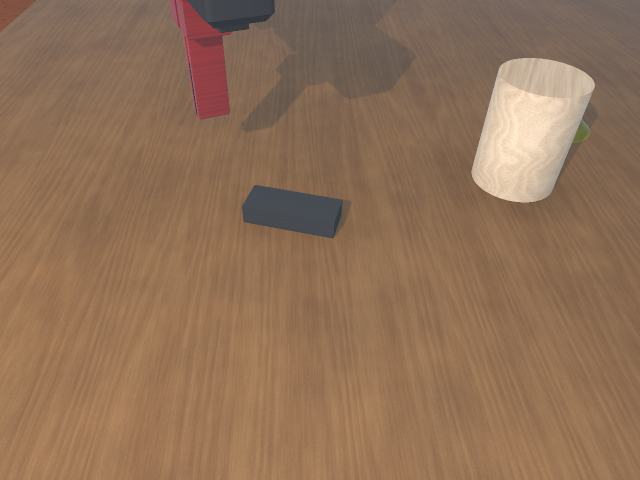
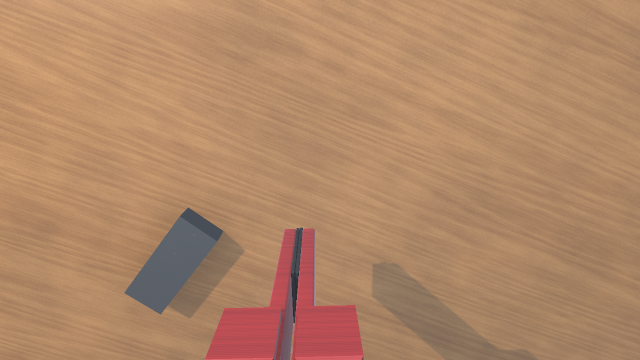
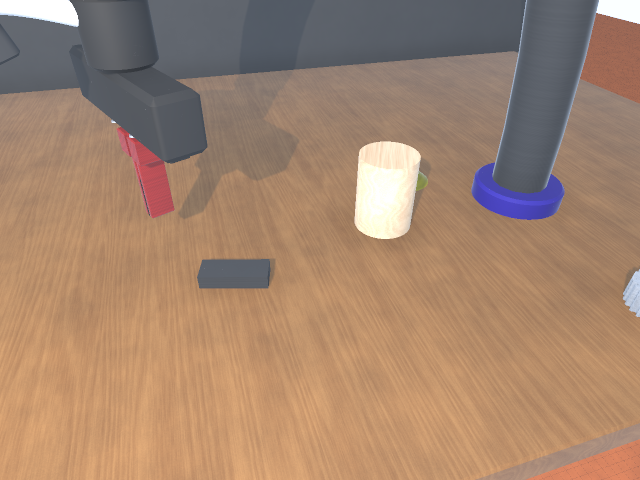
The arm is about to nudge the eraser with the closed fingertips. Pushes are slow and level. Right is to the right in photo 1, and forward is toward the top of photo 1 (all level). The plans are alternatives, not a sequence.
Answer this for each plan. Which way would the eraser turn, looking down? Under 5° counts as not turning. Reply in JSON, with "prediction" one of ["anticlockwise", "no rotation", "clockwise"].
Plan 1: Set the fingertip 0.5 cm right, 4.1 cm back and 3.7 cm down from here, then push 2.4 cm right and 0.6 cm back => {"prediction": "no rotation"}
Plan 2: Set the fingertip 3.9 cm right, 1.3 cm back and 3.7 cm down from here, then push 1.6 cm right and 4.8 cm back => {"prediction": "anticlockwise"}
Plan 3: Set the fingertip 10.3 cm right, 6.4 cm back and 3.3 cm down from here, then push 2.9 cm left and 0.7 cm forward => {"prediction": "no rotation"}
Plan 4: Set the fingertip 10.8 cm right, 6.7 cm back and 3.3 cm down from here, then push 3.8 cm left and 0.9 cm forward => {"prediction": "no rotation"}
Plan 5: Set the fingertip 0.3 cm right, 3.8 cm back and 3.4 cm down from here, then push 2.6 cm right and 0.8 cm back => {"prediction": "no rotation"}
